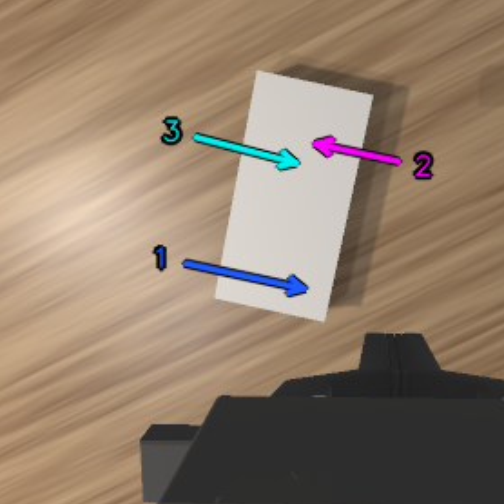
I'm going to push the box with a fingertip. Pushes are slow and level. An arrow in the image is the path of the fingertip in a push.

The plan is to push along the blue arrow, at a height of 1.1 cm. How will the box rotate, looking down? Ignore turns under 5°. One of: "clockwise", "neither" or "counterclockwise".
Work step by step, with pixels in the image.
The push goes from (185, 263) to (303, 288).
In the image, it goes mostly right.
The center of mass is at (294, 197).
The push's line passes below the center of mass.
Pushing right, below the center of mass, turns it counterclockwise.
Answer: counterclockwise
